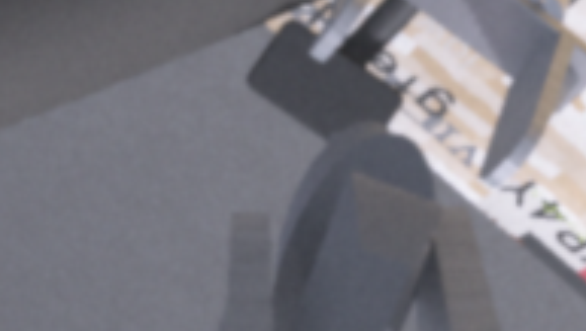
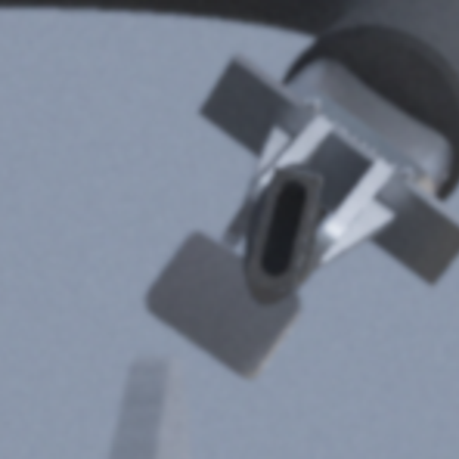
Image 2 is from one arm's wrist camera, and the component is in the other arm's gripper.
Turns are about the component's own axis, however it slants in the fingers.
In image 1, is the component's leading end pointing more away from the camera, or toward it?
away
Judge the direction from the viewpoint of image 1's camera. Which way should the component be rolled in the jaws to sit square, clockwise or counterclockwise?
counterclockwise
